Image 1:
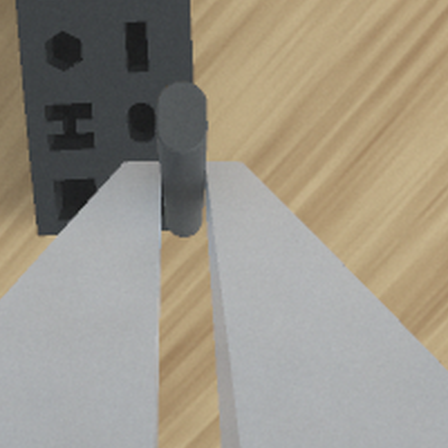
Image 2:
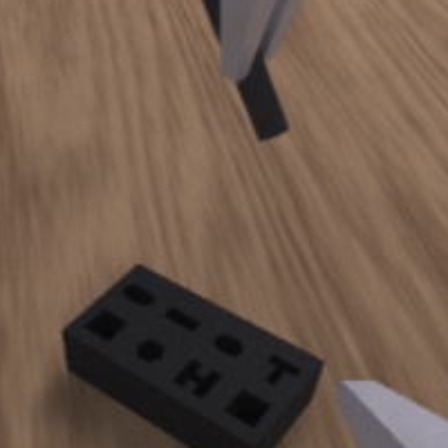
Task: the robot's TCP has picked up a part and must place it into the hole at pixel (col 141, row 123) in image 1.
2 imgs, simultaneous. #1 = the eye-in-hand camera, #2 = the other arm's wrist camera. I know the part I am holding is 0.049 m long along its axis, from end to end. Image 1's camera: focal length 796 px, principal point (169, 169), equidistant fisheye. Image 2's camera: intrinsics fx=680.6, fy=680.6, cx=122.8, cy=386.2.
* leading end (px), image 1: (184, 211)
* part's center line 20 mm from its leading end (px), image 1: (183, 179)
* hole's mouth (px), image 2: (228, 344)
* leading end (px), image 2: (273, 134)
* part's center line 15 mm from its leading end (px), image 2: (256, 89)
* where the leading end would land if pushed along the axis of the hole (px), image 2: (241, 327)
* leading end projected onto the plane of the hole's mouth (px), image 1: (178, 117)
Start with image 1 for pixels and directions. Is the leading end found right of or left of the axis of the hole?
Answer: right
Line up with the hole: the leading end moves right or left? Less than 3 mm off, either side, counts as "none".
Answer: left
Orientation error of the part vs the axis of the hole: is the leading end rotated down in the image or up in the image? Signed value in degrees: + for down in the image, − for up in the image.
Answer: +35
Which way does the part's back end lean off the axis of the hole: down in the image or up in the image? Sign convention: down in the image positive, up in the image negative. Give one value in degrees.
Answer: -35
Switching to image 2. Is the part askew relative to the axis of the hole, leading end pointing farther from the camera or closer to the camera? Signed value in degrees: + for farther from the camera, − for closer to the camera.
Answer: -18
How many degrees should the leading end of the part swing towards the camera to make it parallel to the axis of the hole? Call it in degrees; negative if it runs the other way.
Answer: -18
